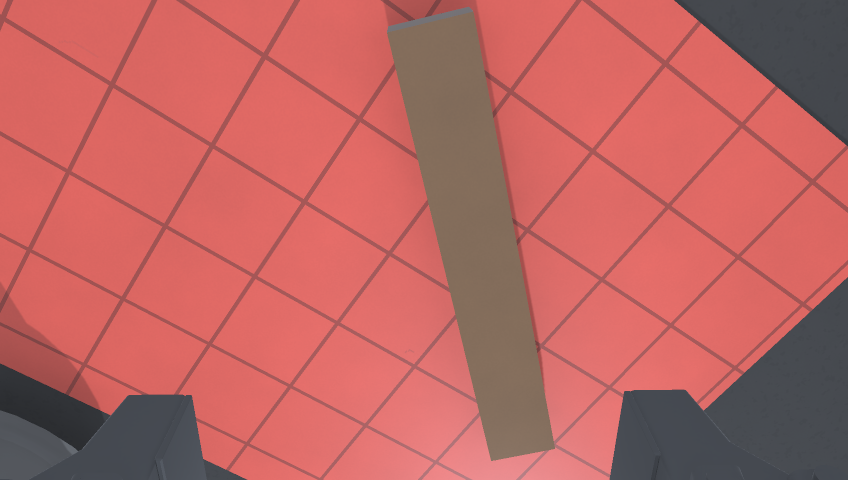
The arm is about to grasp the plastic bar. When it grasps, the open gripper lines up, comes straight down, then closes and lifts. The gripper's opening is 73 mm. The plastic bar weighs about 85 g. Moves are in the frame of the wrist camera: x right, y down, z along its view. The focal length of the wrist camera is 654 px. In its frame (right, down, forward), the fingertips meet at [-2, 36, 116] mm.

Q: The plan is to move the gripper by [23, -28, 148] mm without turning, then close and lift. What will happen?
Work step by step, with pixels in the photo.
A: Open fingertips: [384, 261] and [565, 260]
Their height above the table: 8 mm
Way in: clear.
The fingers overlap it by 9 mm from their tips.
Width at the pads: 34 mm
Once gripped, the pads press on it head-on.
Weight: about 85 g
Center of mass: [481, 262], 0 mm horizontally from the middle of where it's gripped
The pads can hold that.
Answer: It's held firmly, and lifts cleanly.

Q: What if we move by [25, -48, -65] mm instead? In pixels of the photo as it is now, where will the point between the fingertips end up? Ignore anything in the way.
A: [720, 87]

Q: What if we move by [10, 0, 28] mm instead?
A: [459, 404]

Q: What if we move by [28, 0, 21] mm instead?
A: [547, 413]

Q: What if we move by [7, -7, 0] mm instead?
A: [451, 407]

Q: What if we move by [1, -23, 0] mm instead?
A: [415, 314]

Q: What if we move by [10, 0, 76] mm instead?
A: [450, 363]

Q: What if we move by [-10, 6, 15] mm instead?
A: [360, 453]
